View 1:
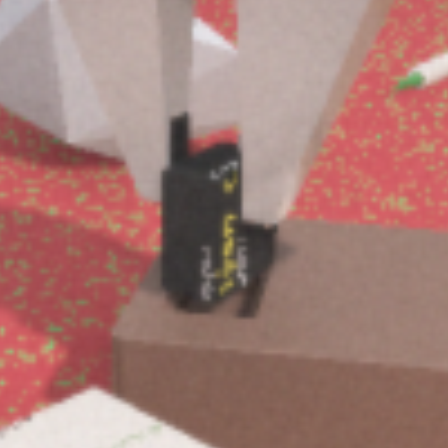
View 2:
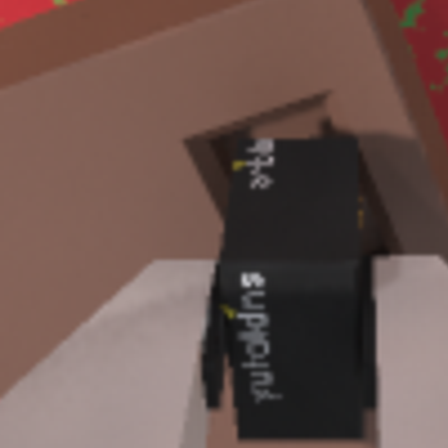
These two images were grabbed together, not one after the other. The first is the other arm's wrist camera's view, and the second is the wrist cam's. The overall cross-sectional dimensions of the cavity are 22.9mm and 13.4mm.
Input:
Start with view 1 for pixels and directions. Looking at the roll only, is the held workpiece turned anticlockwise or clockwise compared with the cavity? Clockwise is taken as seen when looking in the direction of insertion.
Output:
Clockwise
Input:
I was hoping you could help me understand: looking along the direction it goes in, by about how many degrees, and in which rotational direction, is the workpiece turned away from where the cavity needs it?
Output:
19° clockwise
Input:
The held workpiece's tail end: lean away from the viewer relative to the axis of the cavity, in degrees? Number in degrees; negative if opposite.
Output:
0
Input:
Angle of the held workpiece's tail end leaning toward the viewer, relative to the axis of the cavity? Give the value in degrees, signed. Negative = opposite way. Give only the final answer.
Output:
0
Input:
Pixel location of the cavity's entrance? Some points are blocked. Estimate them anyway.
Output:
(219, 285)
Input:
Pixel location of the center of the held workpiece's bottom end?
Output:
(219, 277)
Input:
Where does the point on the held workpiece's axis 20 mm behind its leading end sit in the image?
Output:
(221, 175)
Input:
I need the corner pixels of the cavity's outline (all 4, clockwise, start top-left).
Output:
(196, 259), (263, 265), (245, 313), (172, 306)
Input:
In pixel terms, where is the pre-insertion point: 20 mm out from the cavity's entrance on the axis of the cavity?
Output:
(221, 184)
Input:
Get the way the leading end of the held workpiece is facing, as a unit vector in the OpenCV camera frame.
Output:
[0.00, 0.89, 0.45]
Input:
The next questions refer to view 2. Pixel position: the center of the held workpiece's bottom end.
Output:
(302, 223)
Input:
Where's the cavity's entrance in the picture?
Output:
(303, 215)
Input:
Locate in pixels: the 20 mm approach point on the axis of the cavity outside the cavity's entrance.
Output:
(297, 328)
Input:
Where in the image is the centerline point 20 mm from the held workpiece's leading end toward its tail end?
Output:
(296, 339)
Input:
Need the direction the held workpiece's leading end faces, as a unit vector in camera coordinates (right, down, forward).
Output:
[-0.02, -0.43, 0.90]
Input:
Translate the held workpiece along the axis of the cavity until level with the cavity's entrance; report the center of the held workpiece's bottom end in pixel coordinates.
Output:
(303, 215)
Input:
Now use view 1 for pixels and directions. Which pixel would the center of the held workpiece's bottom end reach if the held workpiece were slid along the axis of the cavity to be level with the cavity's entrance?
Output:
(219, 285)
